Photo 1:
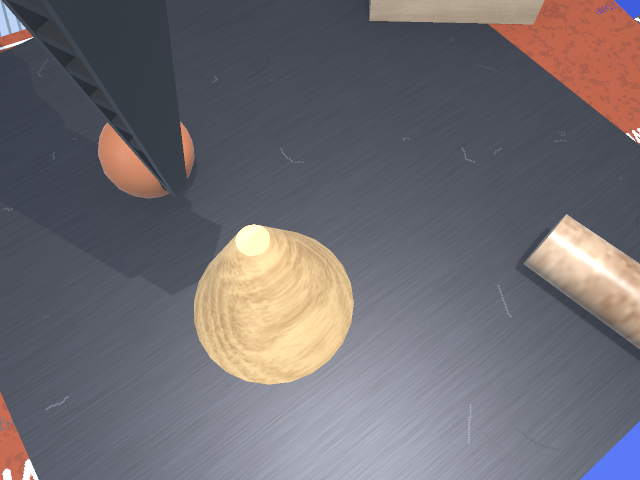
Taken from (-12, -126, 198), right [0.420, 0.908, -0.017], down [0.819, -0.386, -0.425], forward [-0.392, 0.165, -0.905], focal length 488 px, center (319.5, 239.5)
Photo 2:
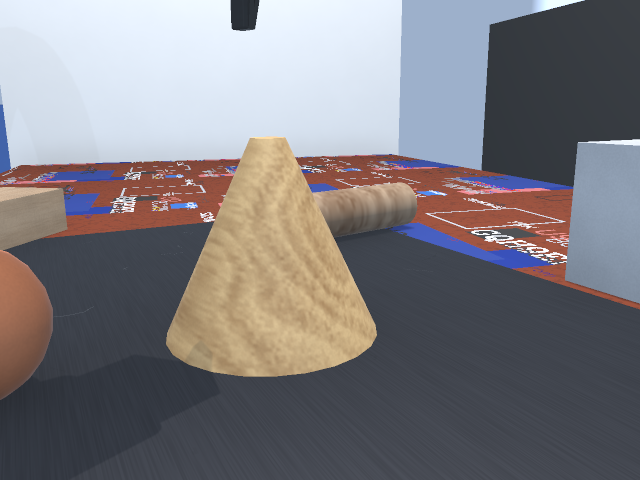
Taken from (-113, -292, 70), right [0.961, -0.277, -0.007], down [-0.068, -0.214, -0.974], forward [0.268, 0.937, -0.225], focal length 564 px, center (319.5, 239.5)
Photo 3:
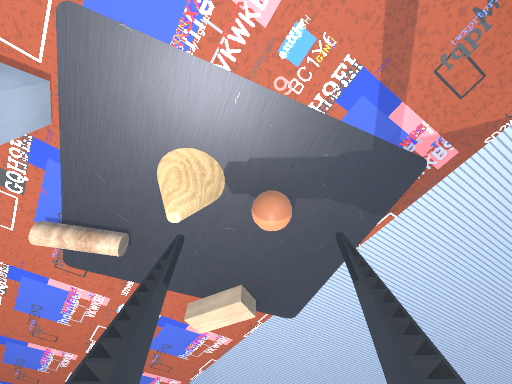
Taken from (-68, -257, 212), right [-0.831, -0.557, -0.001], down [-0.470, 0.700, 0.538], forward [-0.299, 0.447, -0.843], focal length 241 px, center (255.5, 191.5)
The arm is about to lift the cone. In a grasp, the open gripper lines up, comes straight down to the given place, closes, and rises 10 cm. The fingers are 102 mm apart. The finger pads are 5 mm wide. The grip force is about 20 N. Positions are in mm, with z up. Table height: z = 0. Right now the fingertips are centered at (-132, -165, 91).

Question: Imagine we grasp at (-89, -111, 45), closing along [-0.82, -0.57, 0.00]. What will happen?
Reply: It slips out as the fingers close.
